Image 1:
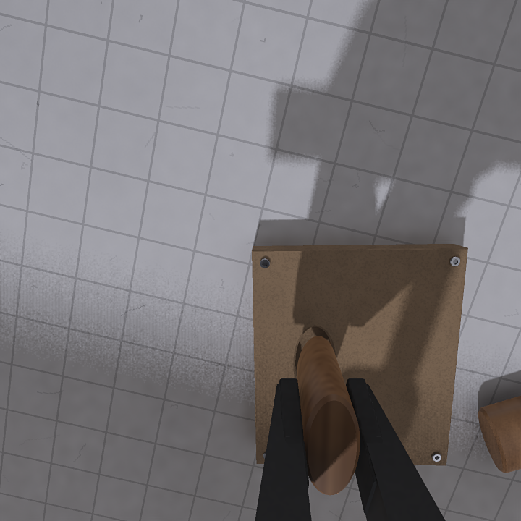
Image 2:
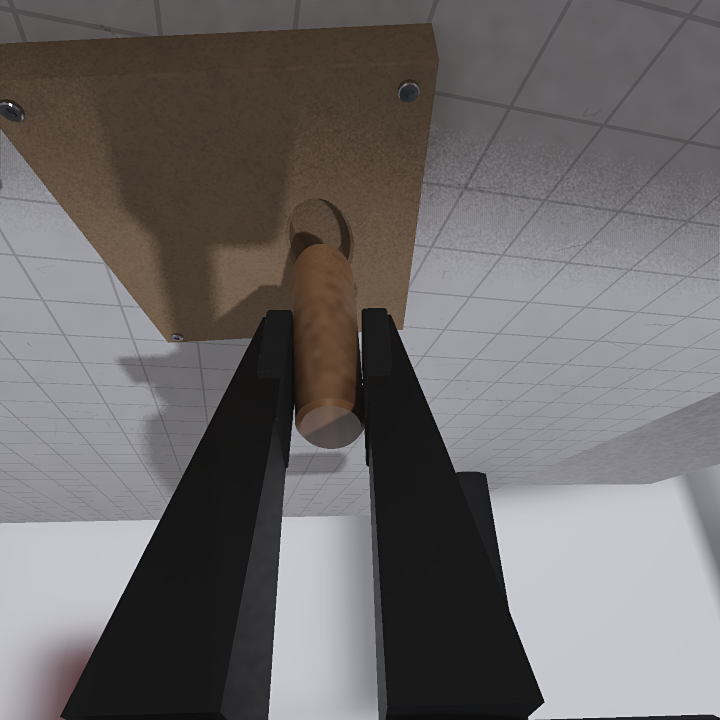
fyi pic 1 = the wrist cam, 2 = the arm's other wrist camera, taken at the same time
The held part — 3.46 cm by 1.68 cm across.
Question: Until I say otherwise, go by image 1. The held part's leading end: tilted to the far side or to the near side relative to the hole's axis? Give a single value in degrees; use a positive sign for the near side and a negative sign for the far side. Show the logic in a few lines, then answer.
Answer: If it were straight, the held part would be seen about 30° from end-on
It's seen about 30° from end-on
Its rear end leans 30 - 30 = 0°
Answer: 0
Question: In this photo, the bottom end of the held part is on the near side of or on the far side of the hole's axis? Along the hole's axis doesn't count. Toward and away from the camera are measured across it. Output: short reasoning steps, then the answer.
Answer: Image 1: leading end at (316, 373), hole at (314, 364)
Image 2: leading end at (323, 281), hole at (320, 245)
Let g be the gap along the axis, d the offset away from image 1's camera, and s the offset to the right in image 1
s ≈ -0.1 mm
In image 1 it looks 3.8 mm out along the axis: 0.48 g + 0.88 d = 3.8
In image 2 it looks 9.6 mm out along the axis: 0.77 g - 0.6 d + 0.19 s = 9.6
Solving: g = 11.1 mm, d = -1.8 mm
Answer: near side
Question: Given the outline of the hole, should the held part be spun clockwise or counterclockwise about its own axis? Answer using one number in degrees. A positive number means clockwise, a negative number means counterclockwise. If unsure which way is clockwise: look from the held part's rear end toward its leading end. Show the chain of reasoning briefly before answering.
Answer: Across its leading end, its midline runs from (299, 373) to (334, 374)
Matched to the hole, that would run from (299, 373) to (334, 373)
So it's rolled about 1° clockwise
Answer: -1
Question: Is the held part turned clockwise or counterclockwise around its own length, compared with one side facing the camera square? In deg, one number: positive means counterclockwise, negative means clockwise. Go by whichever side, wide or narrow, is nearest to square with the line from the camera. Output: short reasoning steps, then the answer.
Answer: Across its leading end, its midline runs from (299, 373) to (334, 374)
Square to the camera, that would run from (299, 376) to (333, 370)
So it's rolled about 12° clockwise
Answer: -12
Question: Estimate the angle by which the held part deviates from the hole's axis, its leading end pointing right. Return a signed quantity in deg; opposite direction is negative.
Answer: 1
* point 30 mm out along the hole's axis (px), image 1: (324, 404)
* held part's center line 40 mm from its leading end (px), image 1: (330, 441)
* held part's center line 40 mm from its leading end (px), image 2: (330, 417)
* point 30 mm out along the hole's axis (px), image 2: (322, 338)
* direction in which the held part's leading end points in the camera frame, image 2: [-0.07, -0.89, 0.44]
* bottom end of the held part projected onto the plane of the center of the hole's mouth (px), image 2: (322, 249)
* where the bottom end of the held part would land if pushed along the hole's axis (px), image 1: (313, 361)
